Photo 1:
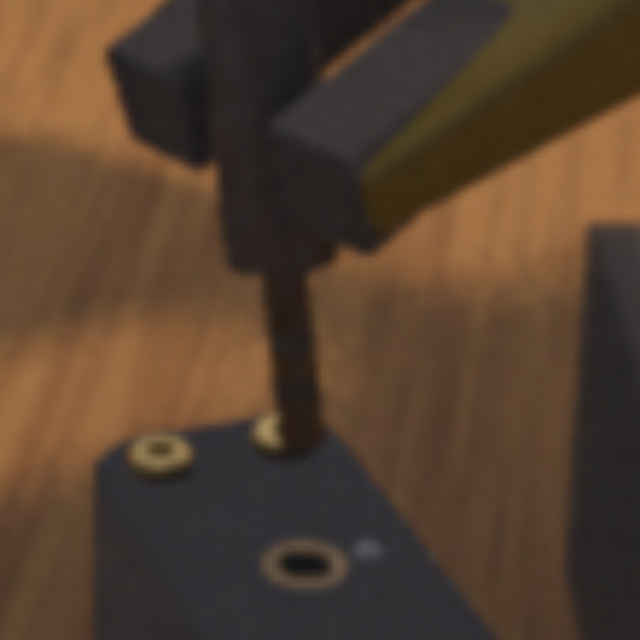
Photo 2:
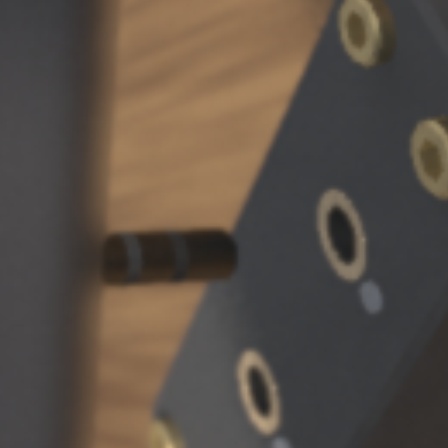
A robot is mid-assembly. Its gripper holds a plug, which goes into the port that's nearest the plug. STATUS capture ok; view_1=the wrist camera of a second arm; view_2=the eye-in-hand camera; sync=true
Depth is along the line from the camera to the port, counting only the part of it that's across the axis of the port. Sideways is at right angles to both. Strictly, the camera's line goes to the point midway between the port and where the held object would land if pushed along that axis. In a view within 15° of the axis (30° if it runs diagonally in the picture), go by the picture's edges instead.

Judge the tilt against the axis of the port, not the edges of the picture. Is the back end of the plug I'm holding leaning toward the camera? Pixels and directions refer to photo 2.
Yes.

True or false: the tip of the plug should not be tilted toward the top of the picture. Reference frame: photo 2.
False

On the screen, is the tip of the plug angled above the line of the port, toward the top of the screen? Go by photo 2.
No

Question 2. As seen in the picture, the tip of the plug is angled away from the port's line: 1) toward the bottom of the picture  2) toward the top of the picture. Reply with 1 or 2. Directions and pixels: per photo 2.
1
